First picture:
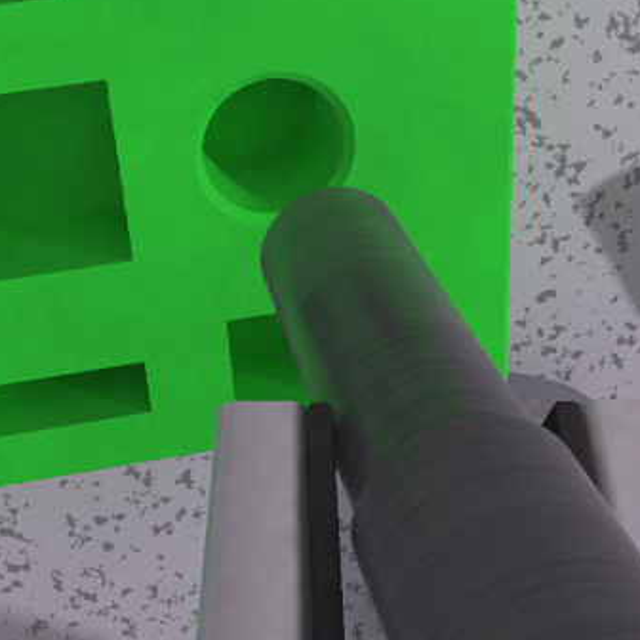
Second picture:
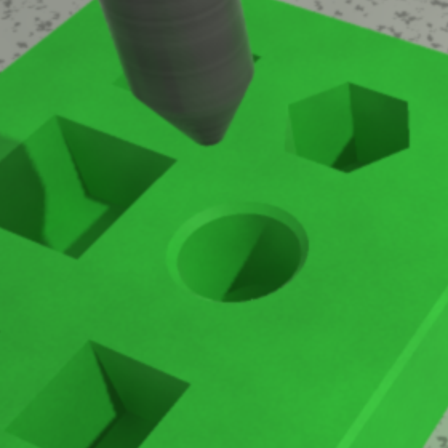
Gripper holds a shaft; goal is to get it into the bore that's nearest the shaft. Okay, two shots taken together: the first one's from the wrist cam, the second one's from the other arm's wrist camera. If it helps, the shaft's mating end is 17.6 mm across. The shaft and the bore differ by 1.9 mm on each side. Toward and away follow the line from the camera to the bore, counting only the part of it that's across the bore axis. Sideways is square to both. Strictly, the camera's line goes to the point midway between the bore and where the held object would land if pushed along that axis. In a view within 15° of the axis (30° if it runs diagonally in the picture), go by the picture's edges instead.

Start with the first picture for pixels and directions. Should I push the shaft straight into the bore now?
Yes. It's lined up and straight, so slide it straight in.
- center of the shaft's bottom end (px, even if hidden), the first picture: (312, 217)
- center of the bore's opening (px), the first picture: (275, 151)
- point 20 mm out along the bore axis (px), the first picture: (303, 206)
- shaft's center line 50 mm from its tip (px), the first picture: (432, 448)
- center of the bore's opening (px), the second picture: (237, 250)
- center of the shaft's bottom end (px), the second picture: (208, 135)
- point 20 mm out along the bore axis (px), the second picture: (211, 155)
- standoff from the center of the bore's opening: 23.7 mm
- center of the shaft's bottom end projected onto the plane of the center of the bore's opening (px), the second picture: (240, 250)
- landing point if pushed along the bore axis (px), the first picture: (277, 149)
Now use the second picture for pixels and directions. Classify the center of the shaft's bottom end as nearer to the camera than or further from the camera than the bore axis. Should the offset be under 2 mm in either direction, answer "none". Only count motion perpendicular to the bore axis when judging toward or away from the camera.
none
